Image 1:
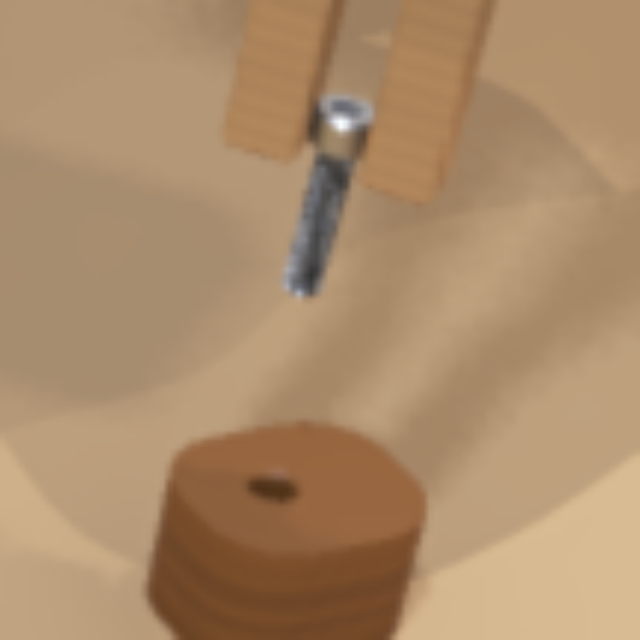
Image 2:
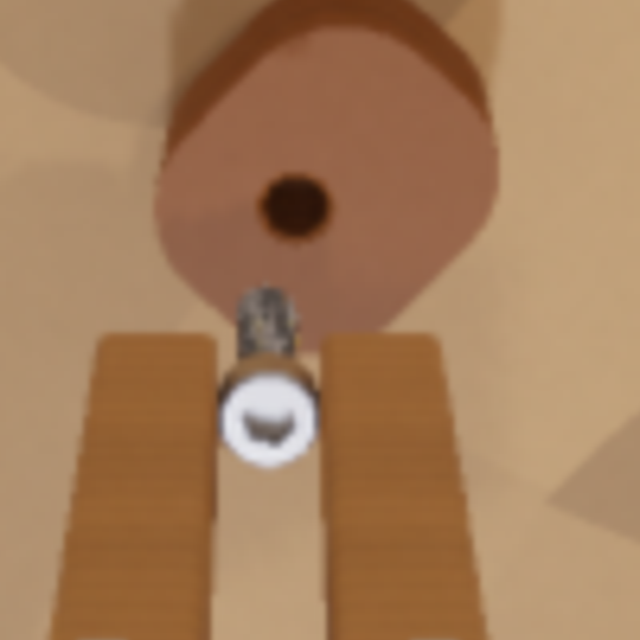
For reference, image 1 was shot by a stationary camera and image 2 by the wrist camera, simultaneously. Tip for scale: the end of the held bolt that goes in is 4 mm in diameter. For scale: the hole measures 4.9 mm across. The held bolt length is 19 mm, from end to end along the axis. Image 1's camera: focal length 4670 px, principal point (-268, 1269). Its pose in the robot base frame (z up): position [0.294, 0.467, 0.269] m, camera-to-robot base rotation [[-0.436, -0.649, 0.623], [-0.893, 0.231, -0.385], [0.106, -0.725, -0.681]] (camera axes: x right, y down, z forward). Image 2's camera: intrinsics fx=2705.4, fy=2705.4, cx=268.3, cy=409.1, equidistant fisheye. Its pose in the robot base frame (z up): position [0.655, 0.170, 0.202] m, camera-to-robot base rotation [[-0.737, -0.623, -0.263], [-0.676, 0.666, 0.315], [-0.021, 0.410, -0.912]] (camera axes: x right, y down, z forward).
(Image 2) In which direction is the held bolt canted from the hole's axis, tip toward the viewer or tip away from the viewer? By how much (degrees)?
Away, 2 deg
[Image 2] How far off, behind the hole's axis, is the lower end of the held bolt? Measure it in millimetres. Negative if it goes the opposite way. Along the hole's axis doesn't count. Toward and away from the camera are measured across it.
-0.5
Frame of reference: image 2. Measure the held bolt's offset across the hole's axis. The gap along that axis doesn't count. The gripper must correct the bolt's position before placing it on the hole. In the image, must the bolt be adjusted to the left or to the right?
To the right
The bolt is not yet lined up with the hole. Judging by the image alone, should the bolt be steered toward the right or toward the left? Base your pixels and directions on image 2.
Toward the right
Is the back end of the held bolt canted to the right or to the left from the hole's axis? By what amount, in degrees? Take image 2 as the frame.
Right, 2 deg
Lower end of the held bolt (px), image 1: (301, 288)
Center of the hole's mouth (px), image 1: (274, 485)
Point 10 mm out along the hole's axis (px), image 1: (293, 400)
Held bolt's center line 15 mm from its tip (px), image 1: (337, 148)
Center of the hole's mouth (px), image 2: (295, 208)
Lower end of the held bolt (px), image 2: (266, 312)
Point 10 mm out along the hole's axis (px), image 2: (294, 256)
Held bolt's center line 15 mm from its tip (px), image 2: (268, 396)
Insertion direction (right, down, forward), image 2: [0.02, -0.41, 0.91]
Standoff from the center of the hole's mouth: 21.8 mm
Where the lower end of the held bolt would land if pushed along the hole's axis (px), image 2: (272, 201)
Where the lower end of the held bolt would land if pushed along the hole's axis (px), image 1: (259, 478)
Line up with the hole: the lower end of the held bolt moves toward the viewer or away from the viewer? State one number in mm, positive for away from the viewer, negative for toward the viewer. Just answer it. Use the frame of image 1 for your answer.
-0.8
